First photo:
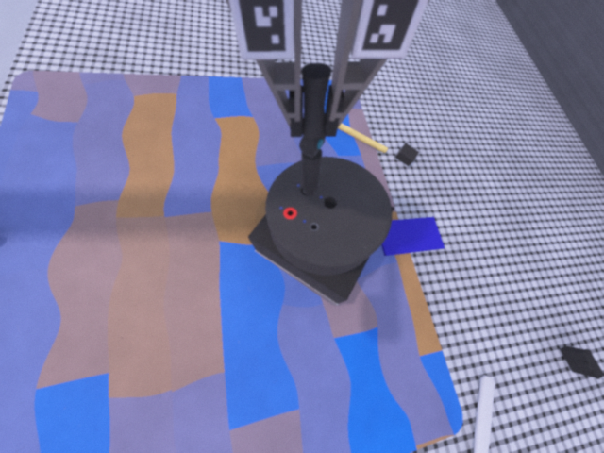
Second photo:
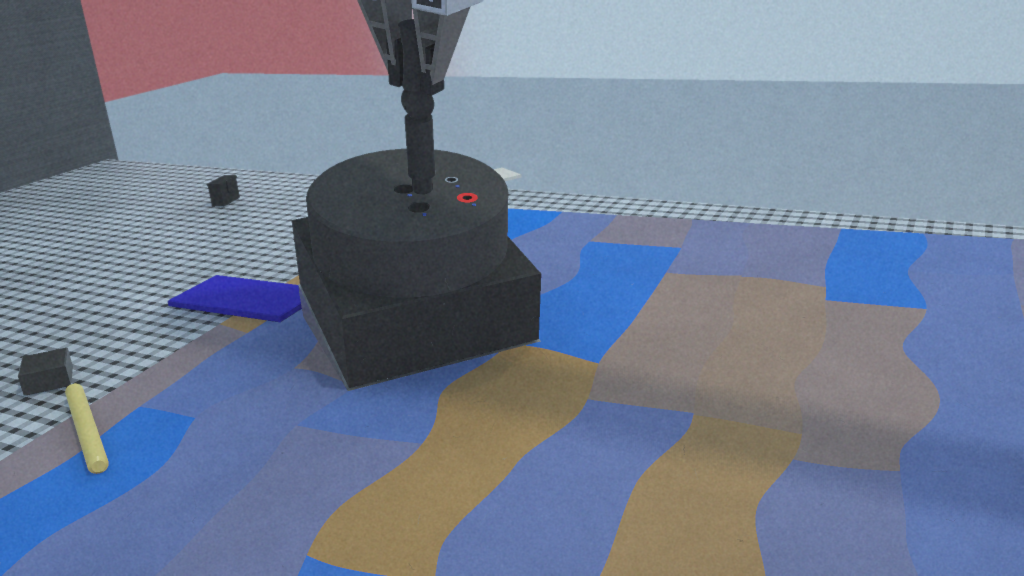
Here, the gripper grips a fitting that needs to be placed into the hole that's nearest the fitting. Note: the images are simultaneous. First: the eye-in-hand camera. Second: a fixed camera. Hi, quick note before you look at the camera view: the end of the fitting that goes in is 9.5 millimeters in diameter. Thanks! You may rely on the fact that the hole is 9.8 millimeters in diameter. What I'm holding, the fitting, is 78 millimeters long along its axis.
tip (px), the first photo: [309, 191]
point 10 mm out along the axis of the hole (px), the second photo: [417, 187]
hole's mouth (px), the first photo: [307, 190]

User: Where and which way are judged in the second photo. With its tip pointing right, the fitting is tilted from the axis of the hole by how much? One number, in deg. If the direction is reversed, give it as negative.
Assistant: 1

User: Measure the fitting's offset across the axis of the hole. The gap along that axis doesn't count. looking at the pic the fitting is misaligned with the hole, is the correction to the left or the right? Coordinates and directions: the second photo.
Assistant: to the left

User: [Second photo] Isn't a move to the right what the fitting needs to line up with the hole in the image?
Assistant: No

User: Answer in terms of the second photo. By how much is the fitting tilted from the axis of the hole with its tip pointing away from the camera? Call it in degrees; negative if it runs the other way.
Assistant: 3

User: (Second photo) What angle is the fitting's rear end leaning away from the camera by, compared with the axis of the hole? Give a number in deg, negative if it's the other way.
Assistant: -3
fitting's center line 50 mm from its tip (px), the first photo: [313, 131]
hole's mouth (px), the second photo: [418, 206]
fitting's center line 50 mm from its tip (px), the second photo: [416, 87]
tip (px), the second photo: [422, 189]
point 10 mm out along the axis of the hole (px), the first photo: [307, 182]
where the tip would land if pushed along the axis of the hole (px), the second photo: [423, 201]
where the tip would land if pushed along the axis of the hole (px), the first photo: [309, 196]

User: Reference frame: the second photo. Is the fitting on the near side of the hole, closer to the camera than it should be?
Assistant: No

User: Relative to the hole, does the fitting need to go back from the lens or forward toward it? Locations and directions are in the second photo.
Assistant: Forward toward the lens, 5.0 mm.

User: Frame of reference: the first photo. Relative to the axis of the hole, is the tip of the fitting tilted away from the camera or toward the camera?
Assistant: toward

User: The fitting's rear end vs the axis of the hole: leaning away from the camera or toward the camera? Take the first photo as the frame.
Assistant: away
